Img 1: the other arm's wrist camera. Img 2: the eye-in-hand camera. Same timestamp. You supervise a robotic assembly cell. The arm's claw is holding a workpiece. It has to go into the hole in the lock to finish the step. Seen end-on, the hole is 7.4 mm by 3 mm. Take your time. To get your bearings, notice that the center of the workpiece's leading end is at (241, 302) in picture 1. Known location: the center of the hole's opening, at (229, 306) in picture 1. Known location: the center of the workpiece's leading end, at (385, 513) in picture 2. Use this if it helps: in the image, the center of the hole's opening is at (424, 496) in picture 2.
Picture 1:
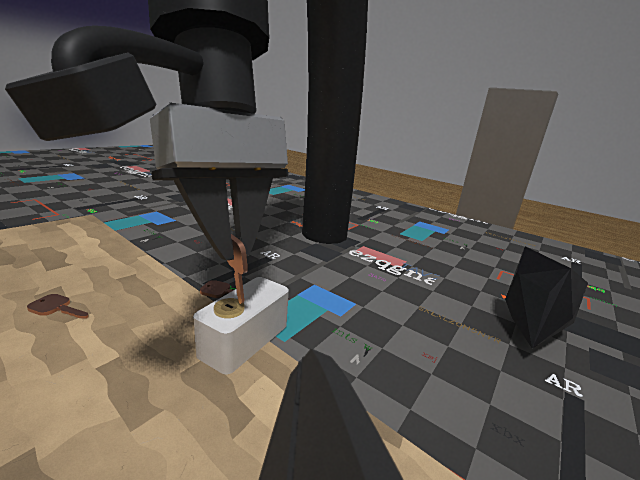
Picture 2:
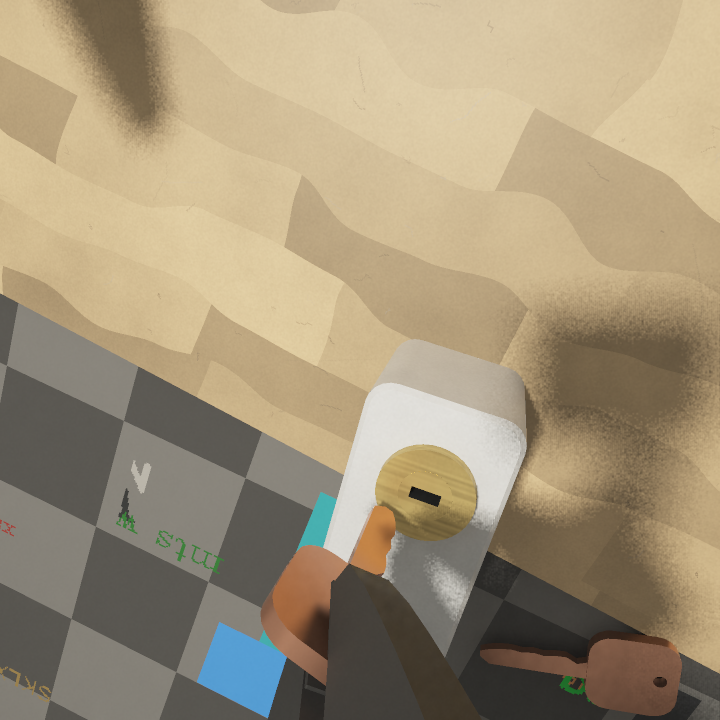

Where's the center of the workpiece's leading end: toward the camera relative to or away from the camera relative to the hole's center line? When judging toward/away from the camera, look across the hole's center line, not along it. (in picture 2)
away
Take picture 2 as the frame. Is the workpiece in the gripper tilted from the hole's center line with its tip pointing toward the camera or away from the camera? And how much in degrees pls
away, 8°
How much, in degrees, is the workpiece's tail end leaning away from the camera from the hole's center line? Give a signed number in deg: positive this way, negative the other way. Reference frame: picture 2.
-8
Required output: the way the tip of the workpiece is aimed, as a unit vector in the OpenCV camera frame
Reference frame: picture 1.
[-0.02, 0.87, 0.49]
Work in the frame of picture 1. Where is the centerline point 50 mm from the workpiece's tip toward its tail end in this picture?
(234, 249)
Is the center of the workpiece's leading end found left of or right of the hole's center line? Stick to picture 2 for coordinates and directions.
left
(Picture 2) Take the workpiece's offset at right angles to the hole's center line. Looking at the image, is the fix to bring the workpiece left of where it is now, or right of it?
The fix is to bring it right.
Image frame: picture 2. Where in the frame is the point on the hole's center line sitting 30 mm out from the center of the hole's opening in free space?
(404, 571)
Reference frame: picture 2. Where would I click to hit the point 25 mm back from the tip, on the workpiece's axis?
(367, 563)
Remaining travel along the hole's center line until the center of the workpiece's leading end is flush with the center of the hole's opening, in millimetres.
3.3 mm
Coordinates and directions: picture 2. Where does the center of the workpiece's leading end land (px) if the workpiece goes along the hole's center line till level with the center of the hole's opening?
(388, 506)
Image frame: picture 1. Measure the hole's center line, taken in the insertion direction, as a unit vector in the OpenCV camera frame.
[-0.09, 0.92, 0.38]
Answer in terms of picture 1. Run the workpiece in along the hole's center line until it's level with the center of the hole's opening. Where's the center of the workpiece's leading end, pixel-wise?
(241, 306)
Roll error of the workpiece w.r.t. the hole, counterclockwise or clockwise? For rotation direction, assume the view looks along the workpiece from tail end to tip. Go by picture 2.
clockwise
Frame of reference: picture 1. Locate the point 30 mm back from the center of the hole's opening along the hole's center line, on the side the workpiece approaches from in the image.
(228, 273)
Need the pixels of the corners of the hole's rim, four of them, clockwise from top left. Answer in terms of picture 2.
(411, 485), (441, 496), (437, 507), (408, 496)
